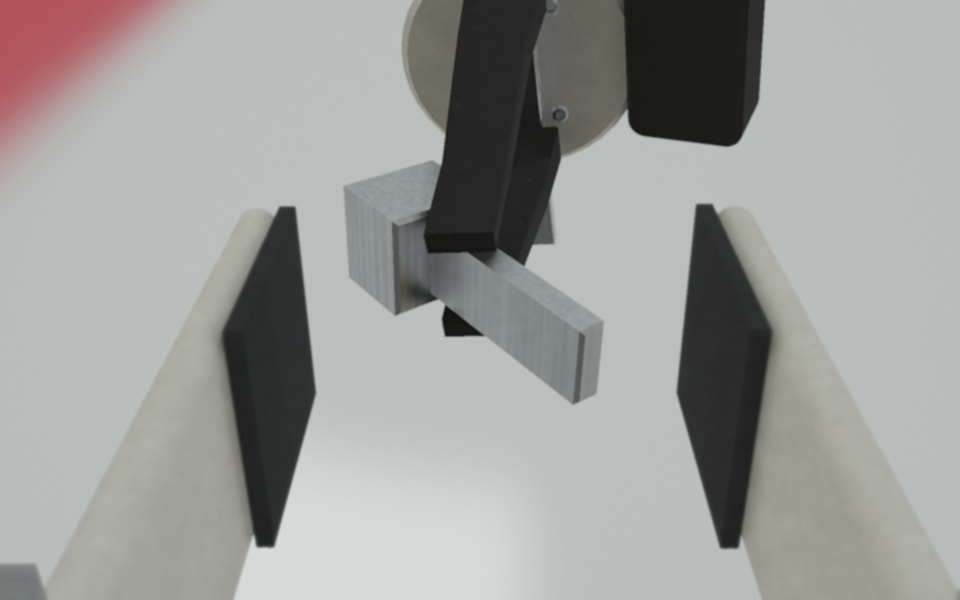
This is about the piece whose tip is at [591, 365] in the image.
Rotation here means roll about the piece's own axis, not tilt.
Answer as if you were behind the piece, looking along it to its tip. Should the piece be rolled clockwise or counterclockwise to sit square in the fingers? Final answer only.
Clockwise
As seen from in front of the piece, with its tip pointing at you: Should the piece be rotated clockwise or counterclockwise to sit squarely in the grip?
Counterclockwise
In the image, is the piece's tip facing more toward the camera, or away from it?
Toward
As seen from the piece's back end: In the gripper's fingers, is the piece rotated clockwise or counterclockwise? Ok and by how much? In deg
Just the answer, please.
Counterclockwise, 10.8 degrees
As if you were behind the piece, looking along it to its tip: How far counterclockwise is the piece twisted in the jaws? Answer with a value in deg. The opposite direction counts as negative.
10.8
